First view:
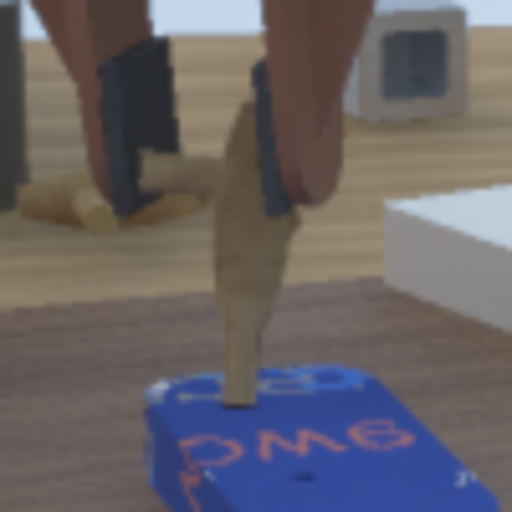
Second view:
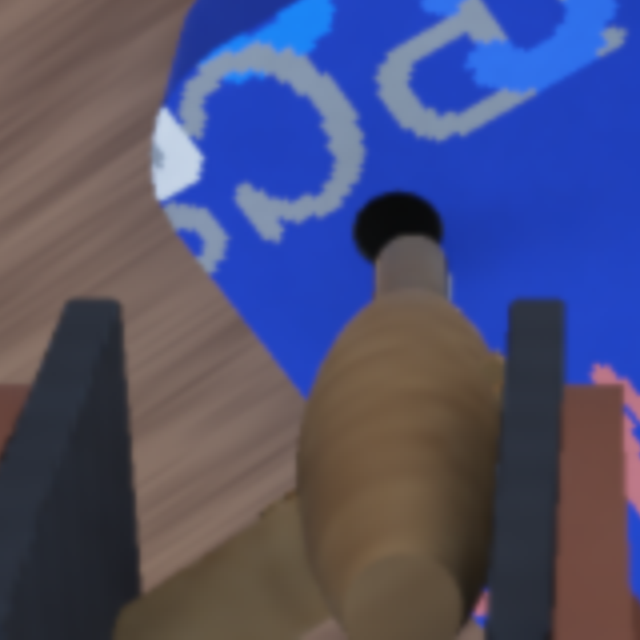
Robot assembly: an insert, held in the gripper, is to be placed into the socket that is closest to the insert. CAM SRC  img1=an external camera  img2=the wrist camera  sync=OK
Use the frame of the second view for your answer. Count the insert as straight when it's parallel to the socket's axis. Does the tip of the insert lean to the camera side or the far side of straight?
It leans to the far side, by 15°.
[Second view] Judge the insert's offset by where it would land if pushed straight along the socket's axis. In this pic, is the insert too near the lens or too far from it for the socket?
Too far
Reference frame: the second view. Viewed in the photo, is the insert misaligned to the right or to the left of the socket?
Right
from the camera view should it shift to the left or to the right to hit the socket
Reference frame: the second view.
to the left
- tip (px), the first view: (238, 403)
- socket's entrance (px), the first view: (238, 403)
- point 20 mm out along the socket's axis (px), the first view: (233, 242)
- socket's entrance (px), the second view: (397, 231)
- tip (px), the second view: (411, 270)
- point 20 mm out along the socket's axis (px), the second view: (383, 488)
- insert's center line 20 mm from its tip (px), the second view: (407, 426)
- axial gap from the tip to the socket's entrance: 0.6 mm
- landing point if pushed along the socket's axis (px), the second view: (412, 264)
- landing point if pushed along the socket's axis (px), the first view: (239, 408)
